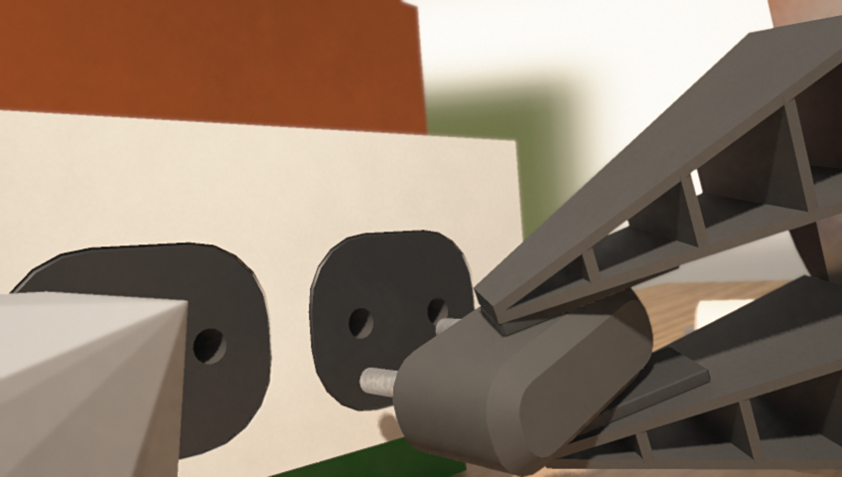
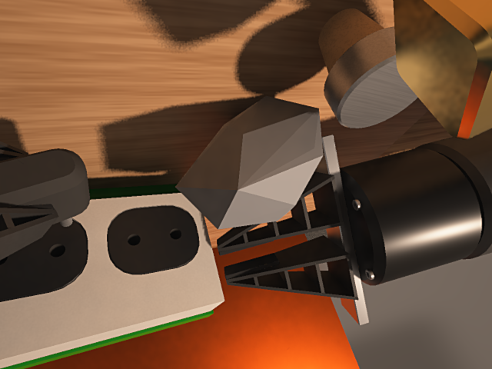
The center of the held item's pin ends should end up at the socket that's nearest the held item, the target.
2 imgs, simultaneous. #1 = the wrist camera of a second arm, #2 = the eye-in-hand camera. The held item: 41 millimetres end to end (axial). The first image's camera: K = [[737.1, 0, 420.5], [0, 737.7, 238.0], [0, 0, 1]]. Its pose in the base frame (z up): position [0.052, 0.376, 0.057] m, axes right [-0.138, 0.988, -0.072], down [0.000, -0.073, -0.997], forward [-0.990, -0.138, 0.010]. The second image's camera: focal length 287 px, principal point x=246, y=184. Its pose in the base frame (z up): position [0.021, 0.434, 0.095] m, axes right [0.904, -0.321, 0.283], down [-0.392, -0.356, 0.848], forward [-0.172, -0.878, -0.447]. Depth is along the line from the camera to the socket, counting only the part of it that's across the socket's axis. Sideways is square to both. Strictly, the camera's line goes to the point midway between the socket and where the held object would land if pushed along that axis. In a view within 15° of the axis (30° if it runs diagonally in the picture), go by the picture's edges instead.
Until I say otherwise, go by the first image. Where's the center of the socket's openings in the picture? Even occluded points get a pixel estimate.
x=401, y=317

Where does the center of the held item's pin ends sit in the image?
x=407, y=353

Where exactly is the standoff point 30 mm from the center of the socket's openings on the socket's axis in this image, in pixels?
x=519, y=321

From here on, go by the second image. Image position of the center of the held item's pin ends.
x=39, y=232

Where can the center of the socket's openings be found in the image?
x=28, y=254

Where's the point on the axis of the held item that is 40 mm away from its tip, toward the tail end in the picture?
x=12, y=176

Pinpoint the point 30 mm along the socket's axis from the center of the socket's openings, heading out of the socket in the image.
x=6, y=222

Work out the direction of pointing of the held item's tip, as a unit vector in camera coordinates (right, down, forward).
[-0.36, 0.53, 0.77]

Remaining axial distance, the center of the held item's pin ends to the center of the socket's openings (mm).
6.5 mm

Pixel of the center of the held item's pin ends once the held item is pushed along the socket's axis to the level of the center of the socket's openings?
x=43, y=238

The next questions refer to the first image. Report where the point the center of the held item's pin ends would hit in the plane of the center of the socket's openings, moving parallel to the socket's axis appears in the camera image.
x=385, y=351

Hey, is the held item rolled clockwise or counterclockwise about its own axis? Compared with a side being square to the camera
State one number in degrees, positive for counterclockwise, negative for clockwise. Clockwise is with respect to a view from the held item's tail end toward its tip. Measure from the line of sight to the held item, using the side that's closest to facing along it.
32

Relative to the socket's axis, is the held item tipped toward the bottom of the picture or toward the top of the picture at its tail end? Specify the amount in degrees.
0°

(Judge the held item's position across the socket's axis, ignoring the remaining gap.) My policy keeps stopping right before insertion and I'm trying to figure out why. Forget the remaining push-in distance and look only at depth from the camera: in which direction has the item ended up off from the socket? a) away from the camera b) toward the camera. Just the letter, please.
b

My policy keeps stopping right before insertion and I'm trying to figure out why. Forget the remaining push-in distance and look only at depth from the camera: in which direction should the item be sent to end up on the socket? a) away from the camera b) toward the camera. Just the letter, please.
a

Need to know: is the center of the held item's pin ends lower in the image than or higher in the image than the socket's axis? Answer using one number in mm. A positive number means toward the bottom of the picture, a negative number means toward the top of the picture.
6.7

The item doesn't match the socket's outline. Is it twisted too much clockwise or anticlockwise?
anticlockwise

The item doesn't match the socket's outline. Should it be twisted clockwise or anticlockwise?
clockwise

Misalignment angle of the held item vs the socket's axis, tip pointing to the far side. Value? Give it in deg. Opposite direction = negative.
1

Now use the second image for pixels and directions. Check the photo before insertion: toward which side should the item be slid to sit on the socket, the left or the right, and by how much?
The left, 6.6 mm
